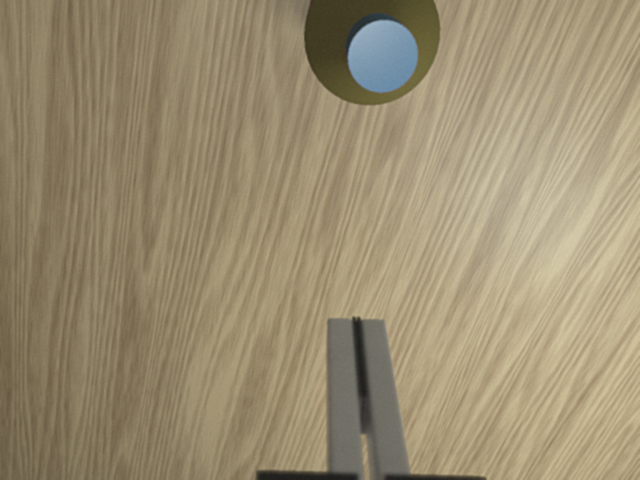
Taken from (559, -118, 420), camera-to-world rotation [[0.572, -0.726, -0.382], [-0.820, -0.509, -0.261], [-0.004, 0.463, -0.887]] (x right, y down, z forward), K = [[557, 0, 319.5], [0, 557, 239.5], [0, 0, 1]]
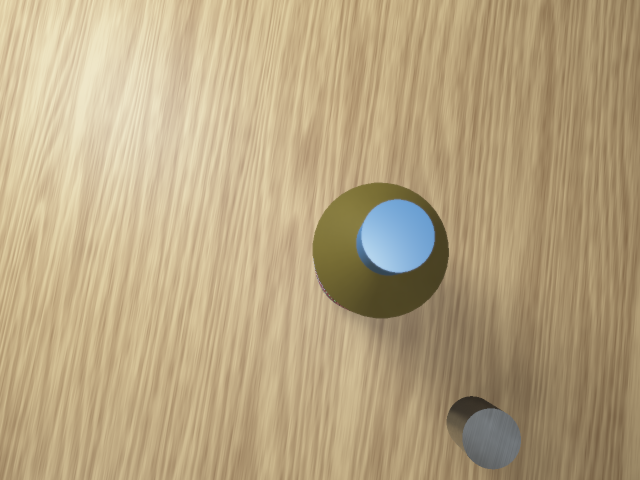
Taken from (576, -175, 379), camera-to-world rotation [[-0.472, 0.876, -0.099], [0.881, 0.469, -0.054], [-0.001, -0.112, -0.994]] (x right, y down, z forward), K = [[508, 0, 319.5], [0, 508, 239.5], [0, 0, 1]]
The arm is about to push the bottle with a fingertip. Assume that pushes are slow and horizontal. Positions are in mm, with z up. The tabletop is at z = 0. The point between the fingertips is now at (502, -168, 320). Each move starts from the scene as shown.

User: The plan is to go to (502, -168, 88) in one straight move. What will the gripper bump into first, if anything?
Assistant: The bottle

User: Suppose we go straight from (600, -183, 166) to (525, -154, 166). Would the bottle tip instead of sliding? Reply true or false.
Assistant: true

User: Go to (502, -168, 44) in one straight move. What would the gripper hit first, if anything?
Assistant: The bottle
